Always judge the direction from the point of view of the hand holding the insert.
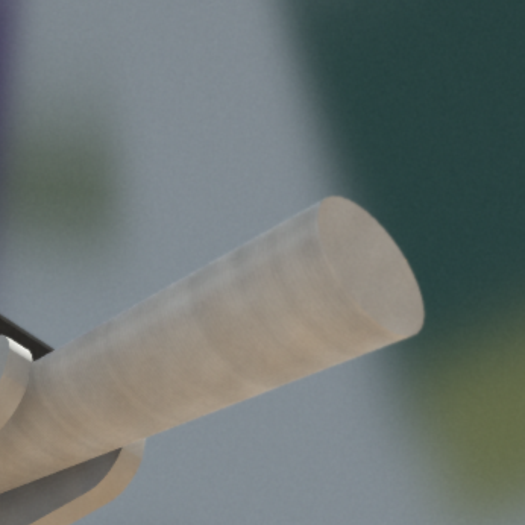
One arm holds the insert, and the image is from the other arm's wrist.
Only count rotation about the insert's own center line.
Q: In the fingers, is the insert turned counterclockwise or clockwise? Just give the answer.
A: Counterclockwise
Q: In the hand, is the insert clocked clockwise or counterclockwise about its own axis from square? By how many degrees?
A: Counterclockwise, 8°
